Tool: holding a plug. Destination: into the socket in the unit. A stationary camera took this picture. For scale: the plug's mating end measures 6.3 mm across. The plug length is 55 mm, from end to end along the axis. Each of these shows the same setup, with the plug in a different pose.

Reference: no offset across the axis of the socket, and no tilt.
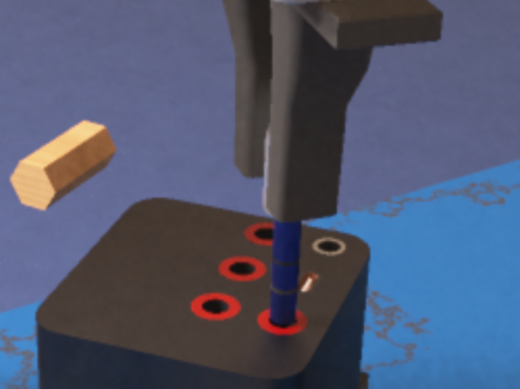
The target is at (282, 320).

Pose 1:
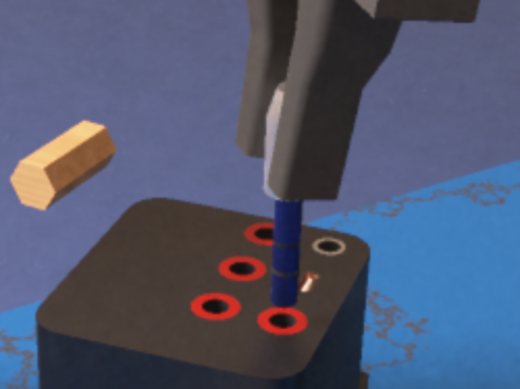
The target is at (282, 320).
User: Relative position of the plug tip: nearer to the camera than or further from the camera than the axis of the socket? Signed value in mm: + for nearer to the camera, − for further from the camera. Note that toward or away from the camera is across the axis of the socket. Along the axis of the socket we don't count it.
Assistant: 0.0
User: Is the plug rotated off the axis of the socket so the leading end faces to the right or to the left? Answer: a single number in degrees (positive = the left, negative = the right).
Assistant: -0.1
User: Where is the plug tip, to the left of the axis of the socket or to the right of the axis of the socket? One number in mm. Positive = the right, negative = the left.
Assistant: 0.0

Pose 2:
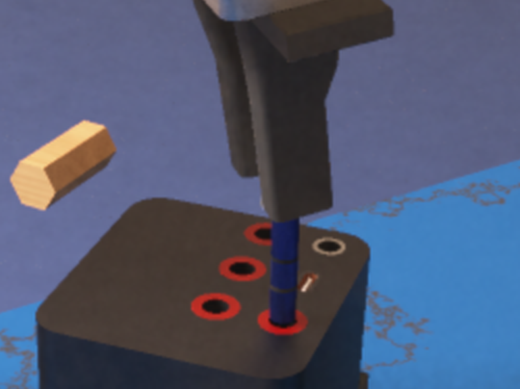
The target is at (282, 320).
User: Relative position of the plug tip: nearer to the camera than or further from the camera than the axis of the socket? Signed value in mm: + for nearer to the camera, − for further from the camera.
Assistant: 0.0
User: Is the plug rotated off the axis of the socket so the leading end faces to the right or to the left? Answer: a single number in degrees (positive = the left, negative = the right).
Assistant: -1.0
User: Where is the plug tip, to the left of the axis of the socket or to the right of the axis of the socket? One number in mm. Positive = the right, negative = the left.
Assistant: -0.1

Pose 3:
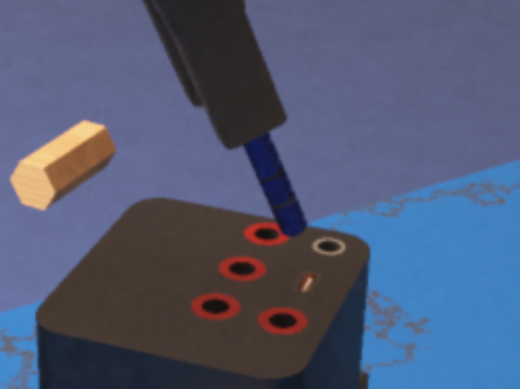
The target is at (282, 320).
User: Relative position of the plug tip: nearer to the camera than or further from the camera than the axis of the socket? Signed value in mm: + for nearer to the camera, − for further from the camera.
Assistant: 3.9
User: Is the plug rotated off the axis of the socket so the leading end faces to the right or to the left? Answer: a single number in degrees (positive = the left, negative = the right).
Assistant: -21.5
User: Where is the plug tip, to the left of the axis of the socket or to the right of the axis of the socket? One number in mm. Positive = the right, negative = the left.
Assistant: 1.8

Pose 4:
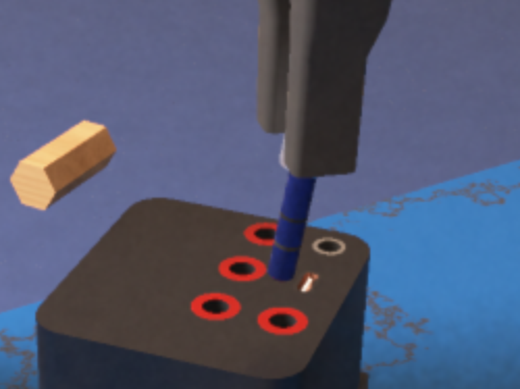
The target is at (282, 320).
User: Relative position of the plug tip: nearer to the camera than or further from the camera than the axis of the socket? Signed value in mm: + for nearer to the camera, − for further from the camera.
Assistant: 0.4
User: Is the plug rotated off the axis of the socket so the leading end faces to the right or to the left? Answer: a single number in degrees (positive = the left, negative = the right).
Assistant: 8.1
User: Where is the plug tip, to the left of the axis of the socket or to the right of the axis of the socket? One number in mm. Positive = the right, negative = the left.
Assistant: -1.1

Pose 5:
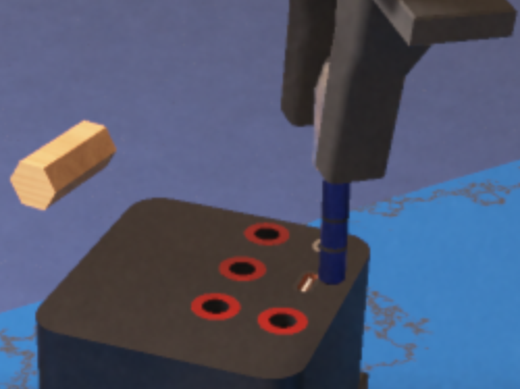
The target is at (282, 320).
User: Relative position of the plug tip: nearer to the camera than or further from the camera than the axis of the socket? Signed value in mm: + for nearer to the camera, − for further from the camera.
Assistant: -4.1
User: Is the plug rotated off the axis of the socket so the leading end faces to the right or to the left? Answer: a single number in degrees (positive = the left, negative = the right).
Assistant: -0.8
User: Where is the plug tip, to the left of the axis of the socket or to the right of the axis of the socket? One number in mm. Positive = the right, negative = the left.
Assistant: 10.8

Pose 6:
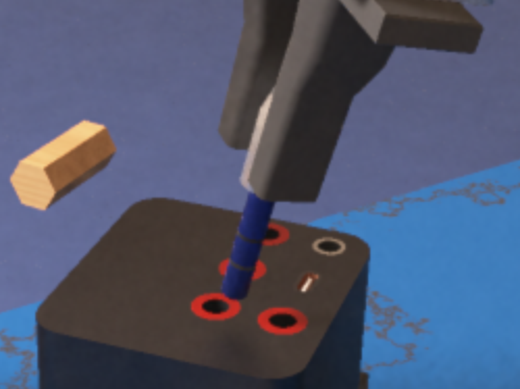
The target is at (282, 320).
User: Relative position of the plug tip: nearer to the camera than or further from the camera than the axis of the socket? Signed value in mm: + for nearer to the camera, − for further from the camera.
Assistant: -0.2
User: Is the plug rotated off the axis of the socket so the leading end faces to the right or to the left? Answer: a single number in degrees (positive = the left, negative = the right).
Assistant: 12.3
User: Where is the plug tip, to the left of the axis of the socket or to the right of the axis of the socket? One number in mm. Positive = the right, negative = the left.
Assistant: -11.8

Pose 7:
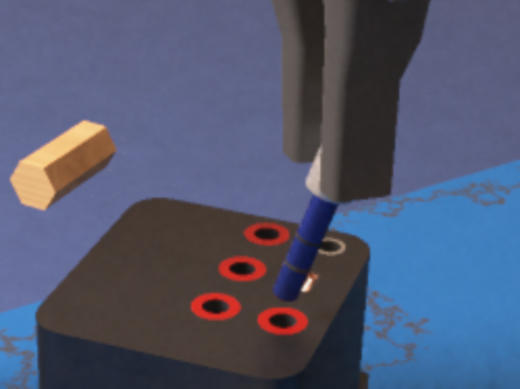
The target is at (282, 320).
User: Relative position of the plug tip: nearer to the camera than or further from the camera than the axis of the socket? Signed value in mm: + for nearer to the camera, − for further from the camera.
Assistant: -1.9
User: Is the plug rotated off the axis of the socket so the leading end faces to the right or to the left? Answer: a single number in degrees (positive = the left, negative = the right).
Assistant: 17.5
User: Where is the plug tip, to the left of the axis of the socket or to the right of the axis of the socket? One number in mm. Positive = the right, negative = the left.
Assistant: 0.0
